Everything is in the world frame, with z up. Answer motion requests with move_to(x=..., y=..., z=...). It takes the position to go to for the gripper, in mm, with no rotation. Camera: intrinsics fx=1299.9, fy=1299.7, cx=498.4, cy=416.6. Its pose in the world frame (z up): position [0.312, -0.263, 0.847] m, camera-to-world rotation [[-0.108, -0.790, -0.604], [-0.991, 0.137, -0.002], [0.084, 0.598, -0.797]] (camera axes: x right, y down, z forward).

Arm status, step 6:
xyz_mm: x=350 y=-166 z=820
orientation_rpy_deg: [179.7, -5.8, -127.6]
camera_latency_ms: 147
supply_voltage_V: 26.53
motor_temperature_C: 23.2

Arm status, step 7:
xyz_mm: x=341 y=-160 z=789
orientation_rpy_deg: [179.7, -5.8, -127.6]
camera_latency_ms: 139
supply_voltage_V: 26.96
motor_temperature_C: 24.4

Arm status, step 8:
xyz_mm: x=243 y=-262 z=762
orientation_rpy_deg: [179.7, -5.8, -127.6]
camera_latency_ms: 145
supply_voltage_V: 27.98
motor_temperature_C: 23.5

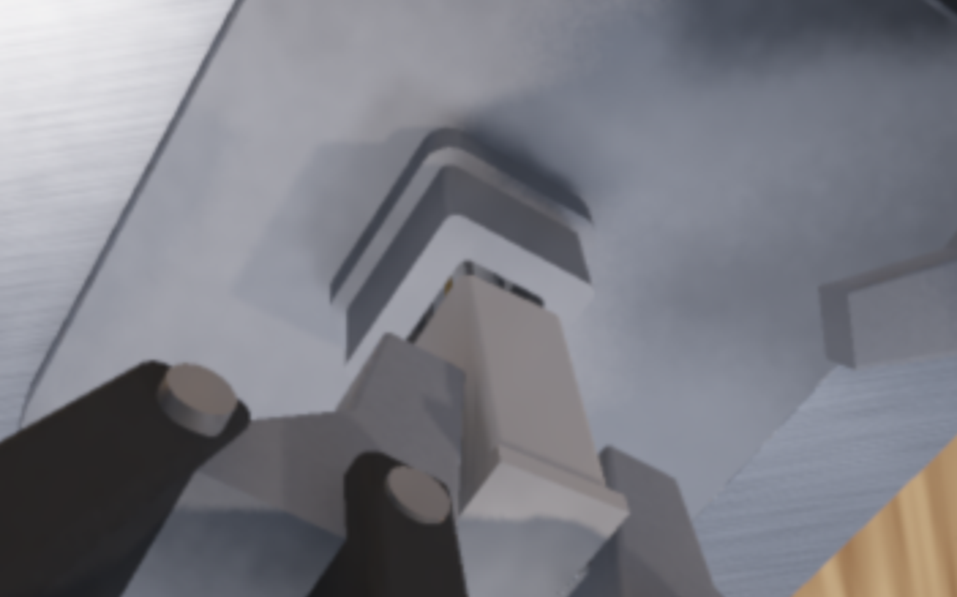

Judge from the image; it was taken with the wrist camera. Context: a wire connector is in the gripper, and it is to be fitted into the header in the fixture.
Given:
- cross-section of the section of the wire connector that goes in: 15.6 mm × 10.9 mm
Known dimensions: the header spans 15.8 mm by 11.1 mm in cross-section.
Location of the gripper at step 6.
x=350 y=-166 z=820

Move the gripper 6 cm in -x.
move_to(x=183, y=-262, z=762)

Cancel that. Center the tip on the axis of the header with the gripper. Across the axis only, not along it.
move_to(x=231, y=-262, z=762)
